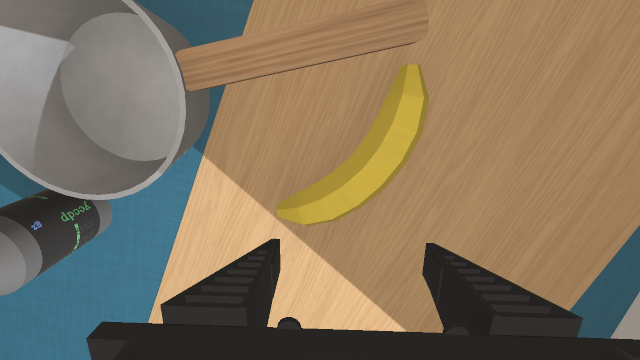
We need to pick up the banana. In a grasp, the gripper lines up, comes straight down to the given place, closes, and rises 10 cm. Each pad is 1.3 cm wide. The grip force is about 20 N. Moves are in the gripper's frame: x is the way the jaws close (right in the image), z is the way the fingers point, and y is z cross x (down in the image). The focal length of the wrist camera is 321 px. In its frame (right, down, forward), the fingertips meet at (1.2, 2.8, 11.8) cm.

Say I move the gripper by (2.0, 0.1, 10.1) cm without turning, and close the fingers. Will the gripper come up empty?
Yes.

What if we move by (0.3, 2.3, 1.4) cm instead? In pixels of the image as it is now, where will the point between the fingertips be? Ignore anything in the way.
(354, 285)
